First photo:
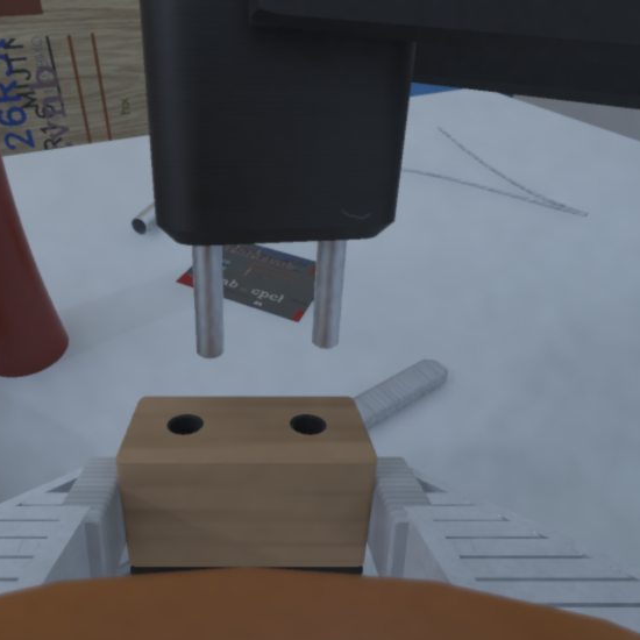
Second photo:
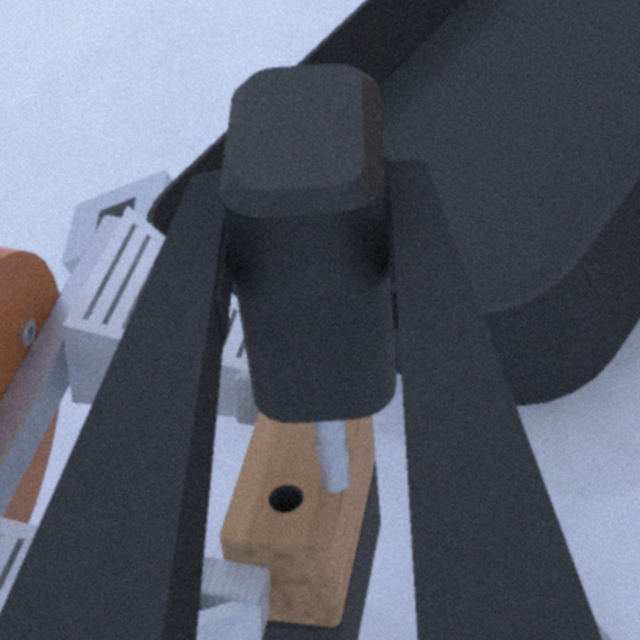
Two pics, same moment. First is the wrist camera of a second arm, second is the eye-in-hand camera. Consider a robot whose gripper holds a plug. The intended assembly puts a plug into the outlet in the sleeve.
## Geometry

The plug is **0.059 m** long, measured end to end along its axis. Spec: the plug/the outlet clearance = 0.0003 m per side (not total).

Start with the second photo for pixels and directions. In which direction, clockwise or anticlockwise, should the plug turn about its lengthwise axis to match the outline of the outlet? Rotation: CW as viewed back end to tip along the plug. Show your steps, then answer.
Across its tip, its midline runs from (322, 435) to (349, 434)
Matched to the outlet, that would run from (323, 433) to (349, 436)
So it's rolled about 11° anticlockwise
So: clockwise
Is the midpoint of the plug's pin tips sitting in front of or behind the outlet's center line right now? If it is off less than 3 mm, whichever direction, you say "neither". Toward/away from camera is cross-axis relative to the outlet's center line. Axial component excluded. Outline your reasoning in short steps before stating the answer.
The second photo: tip at (336, 434), outlet at (299, 452)
The first photo: tip at (268, 349), outlet at (246, 424)
Let g be the gap along the axis, d the offset away from the second photo's camera, and s the offset to the right in the second photo
s ≈ 6.2 mm
In the second photo it looks 1.7 mm out along the axis: 0.66 g + 0.75 d - 0.02 s = 1.7
In the first photo it looks 11.9 mm out along the axis: 0.83 g - 0.16 d + 0.53 s = 11.9
Solving: g = 9.3 mm, d = -5.7 mm
So: in front
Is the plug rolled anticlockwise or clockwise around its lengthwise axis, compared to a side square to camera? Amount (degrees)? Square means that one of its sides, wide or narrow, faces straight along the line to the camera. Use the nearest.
5° clockwise
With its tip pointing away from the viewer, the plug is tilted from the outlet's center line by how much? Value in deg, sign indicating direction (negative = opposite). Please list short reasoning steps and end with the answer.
Tip at (336, 434)
50 mm back along its center line: (308, 178)
If it were straight, that would be at (308, 178)
The difference has a component of 0.0 px away from the viewer
At about 4.42 px/mm, that's 0.0 / 4.42 = 0.0 mm
Its back end leans asin(0.0 / 50) = 0° that way
So: 0
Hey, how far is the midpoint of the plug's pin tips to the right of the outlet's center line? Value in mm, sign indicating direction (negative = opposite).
6.2
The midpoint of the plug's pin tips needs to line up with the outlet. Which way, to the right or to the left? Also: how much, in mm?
6.2 mm left
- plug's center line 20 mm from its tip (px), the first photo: (271, 224)
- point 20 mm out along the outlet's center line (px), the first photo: (246, 301)
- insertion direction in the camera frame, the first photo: [0.00, 0.92, 0.39]
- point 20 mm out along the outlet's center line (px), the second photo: (287, 366)
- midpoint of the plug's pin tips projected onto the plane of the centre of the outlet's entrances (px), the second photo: (340, 473)
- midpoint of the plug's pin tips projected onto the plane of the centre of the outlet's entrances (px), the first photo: (267, 398)
